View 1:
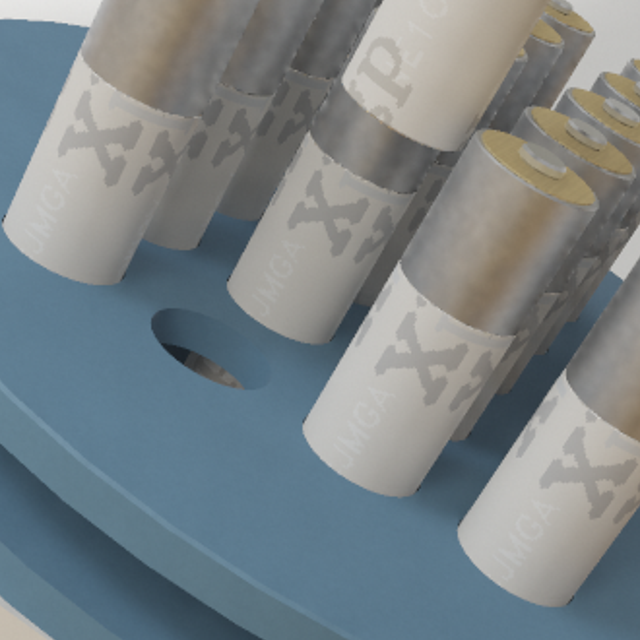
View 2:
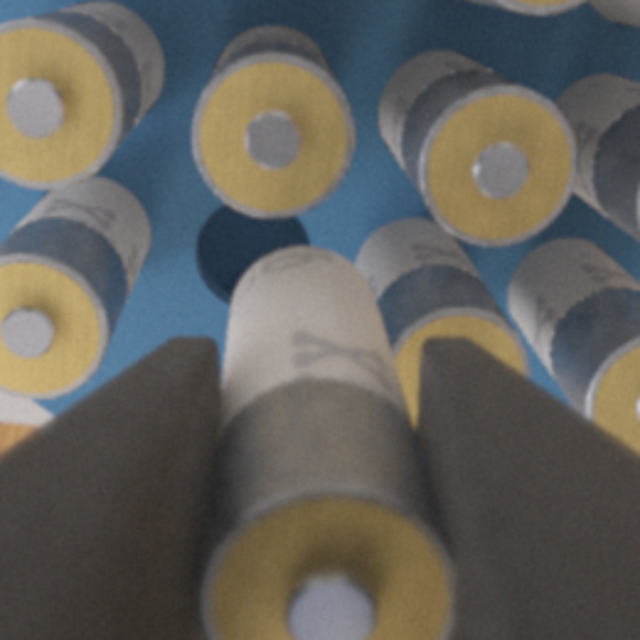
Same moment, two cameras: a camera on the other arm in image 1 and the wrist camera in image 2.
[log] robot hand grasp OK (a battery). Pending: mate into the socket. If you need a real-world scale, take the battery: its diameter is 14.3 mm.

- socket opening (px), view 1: (212, 348)
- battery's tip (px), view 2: (303, 316)
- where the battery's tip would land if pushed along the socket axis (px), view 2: (296, 235)
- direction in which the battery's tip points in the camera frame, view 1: [-0.47, 0.75, 0.46]
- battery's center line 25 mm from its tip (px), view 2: (313, 419)
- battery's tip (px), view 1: (401, 115)
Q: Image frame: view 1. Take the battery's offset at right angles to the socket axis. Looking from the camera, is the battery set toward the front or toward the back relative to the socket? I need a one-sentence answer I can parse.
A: It is set toward the back.
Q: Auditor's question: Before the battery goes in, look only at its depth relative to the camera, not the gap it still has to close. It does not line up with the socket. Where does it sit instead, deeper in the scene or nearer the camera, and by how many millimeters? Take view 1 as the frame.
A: Deeper in the scene, 1.9 mm
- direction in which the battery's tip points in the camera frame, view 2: [-0.04, -0.38, 0.92]
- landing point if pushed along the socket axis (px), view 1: (260, 367)
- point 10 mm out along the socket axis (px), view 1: (252, 274)
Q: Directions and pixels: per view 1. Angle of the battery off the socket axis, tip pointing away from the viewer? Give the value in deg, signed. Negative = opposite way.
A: 0
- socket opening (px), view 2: (253, 254)
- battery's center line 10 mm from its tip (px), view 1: (450, 28)
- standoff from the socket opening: 32.5 mm
